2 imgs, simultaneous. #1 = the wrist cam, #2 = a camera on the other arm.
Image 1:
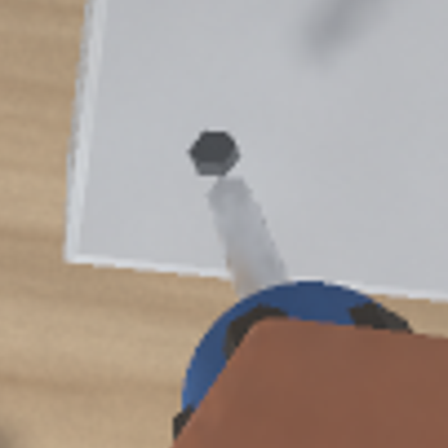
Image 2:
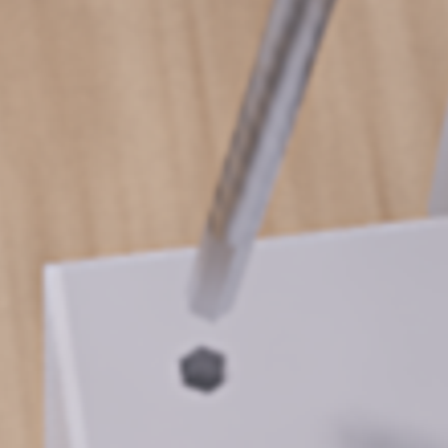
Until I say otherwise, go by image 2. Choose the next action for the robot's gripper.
Swing the gripped workpiece's tail end 6° left, pivoting on its leading end. Shift the gripped workpiece 0.9 mm to the far side. Then slide it straight in.
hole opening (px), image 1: (214,154)
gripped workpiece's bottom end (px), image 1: (229,196)
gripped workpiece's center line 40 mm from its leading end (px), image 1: (264,288)
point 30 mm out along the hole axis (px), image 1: (231,255)
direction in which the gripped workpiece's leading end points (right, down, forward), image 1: [-0.07, -0.11, 0.99]
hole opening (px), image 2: (204,369)
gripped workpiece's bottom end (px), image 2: (208,302)
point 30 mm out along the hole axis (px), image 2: (232,137)
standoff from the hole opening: 11.3 mm
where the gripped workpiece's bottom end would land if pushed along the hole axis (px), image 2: (198,379)
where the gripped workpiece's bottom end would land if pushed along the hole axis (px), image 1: (223,161)
